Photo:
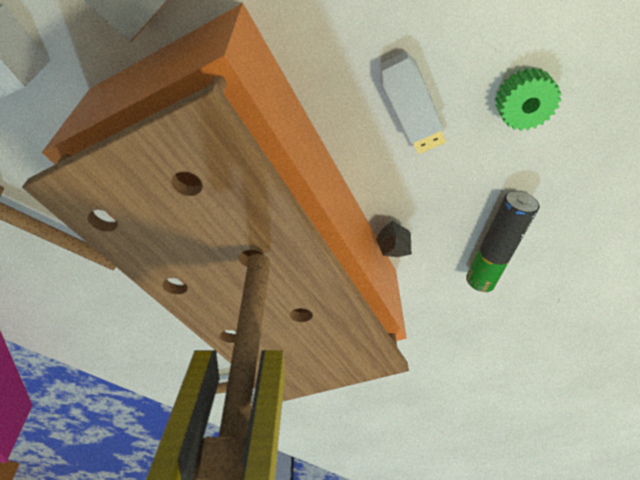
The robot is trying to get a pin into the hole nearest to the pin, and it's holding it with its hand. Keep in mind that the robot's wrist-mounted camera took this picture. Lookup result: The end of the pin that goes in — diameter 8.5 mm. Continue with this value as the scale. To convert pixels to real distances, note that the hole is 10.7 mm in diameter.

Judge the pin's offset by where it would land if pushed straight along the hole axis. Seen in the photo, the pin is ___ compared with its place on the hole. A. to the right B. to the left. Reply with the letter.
A

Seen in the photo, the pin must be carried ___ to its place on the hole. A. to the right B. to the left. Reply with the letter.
B

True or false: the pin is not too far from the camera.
True

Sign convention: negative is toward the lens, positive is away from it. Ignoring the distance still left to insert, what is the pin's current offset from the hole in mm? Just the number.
-4.3

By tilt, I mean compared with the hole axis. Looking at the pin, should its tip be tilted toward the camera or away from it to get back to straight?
away

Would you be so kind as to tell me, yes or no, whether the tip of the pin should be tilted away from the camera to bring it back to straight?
Yes

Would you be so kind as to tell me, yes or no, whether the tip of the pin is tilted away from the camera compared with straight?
No
